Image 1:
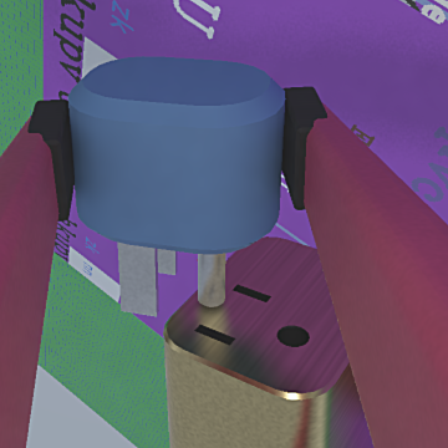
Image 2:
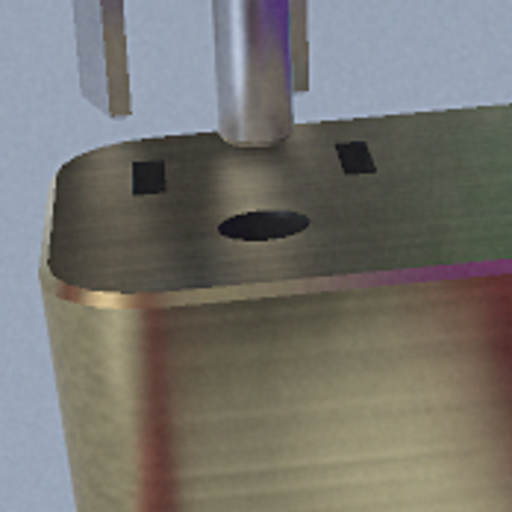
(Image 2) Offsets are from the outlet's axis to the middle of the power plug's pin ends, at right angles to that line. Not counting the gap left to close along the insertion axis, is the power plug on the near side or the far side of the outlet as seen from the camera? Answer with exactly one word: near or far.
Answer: far
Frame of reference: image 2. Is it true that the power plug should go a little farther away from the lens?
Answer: No
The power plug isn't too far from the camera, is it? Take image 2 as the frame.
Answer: Yes, it is.
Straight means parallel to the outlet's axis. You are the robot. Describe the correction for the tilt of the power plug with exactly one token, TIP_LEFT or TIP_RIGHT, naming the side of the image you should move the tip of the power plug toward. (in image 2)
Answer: TIP_RIGHT
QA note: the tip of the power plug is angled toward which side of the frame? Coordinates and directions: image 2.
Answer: Left
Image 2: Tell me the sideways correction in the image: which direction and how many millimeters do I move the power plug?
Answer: Right, 1.7 mm
